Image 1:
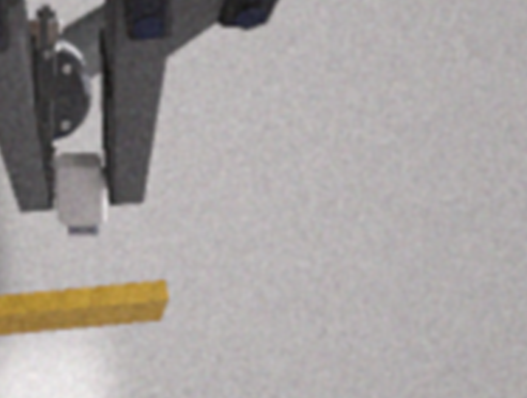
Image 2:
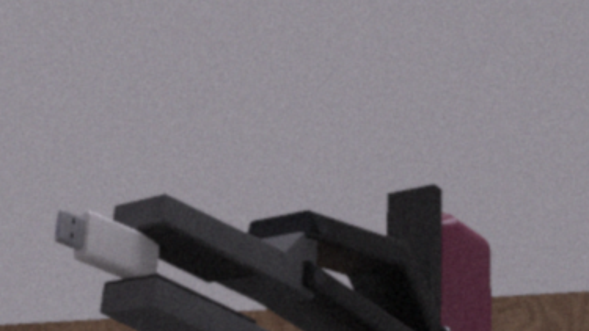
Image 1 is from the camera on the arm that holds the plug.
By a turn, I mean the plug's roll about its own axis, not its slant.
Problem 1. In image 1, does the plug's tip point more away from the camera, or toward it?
Away
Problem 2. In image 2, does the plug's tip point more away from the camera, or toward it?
Toward
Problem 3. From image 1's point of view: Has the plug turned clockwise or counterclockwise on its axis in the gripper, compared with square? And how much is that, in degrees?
Clockwise, 4 degrees
